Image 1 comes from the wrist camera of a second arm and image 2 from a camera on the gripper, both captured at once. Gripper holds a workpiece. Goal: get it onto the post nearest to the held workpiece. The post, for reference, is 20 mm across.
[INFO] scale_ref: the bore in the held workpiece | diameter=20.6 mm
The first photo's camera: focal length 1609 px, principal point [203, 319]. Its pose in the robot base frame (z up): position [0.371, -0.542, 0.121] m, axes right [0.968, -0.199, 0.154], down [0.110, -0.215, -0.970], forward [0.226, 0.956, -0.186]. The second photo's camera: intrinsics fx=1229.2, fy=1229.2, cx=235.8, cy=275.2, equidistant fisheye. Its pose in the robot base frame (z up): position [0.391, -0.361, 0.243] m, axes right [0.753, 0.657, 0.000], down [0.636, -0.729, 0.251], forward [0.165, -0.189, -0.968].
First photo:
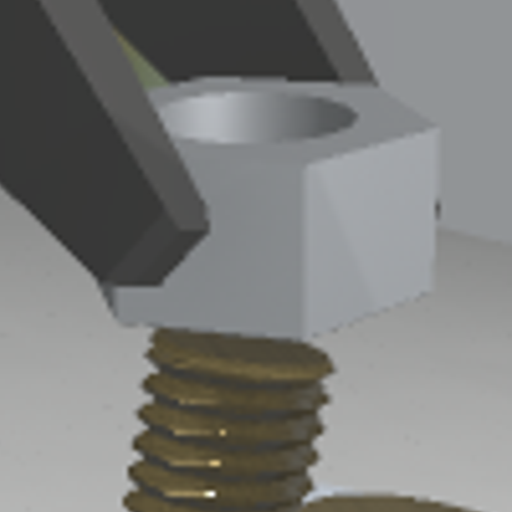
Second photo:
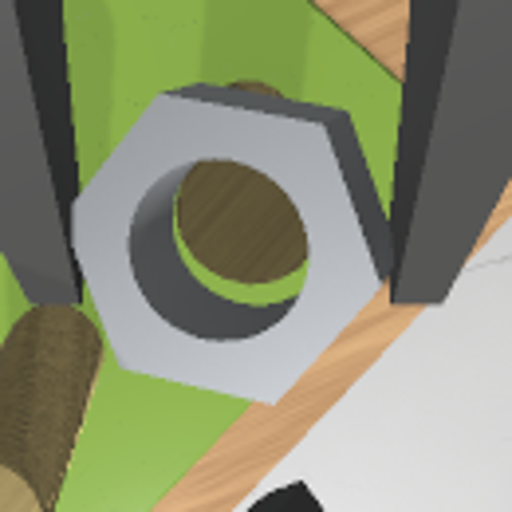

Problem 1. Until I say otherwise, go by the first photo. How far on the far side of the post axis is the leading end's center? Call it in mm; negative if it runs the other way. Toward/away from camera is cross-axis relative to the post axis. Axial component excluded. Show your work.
Leading end at [253, 277], post at [242, 343]
Gap along the axis ≈ 7.0 mm
Pushed straight on, it lands at [242, 343]
Its miss has a component of 0.2 px further from the camera
Scale that way ≈ 1.89 px/mm
Offset = 0.2 / 1.89 = 0.1 mm
Answer: +0.1
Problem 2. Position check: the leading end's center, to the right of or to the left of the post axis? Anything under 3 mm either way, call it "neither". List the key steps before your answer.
Leading end at [253, 277], post at [242, 343]
Gap along the axis ≈ 7.0 mm
Pushed straight on, it lands at [242, 343]
Its miss has a component of 0.2 px to the left
Scale that way ≈ 9.66 px/mm
Offset = 0.2 / 9.66 = 0.0 mm
Answer: neither
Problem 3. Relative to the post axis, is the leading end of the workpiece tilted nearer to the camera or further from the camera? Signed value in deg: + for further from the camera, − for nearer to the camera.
+11
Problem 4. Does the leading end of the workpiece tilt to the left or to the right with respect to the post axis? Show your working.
Leading end at [253, 277]
10 mm back along its center line: [253, 184]
If it were straight, that would be at [269, 181]
The difference has a component of 15.4 px to the left
At about 9.89 px/mm, that's 15.4 / 9.89 = 1.6 mm
Its tail end leans asin(1.6 / 10) = 9° that way, so its leading end points to the right
Answer: Right
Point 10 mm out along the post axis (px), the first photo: [258, 249]
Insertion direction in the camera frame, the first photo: [-0.15, 0.97, 0.19]
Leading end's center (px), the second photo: [252, 223]
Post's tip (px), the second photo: [251, 212]
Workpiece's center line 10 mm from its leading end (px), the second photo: [232, 239]
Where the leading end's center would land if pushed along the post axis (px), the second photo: [252, 212]
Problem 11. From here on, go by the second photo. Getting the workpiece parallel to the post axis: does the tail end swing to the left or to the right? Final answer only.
Right
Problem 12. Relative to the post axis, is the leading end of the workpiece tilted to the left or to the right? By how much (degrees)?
Right, 14°
